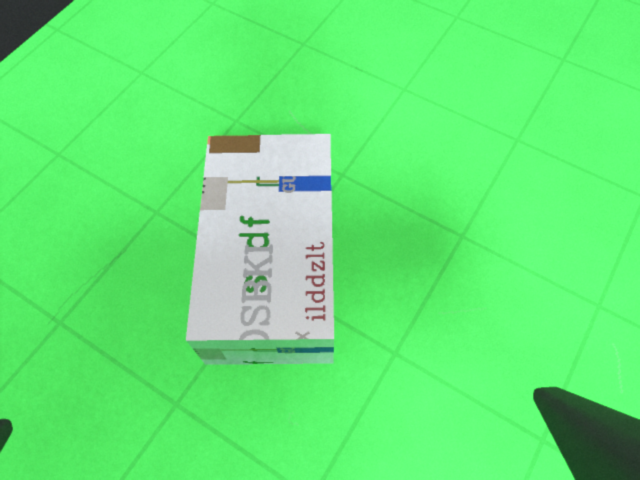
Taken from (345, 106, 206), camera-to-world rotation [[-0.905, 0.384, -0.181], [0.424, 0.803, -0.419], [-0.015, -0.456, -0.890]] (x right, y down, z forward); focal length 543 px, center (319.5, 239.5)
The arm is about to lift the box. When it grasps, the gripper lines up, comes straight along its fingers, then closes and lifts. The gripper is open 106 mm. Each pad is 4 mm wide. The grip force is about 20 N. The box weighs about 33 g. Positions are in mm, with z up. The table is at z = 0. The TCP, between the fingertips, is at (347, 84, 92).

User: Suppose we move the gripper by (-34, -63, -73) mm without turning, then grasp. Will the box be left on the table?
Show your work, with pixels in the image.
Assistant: Open fingertips: (169, 257) and (446, 242)
Their height above the table: 20 mm
Way in: clear.
The fingers overlap it by 19 mm from their tips.
Width at the pads: 49 mm
Once gripped, the pads press on it head-on.
Weight: about 33 g
Center of mass: (269, 246)
The pads can hold that.
Answer: No.

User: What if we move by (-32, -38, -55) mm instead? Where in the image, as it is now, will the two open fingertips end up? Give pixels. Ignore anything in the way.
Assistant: (172, 299) and (490, 281)

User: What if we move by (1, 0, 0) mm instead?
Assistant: (7, 427) and (528, 397)
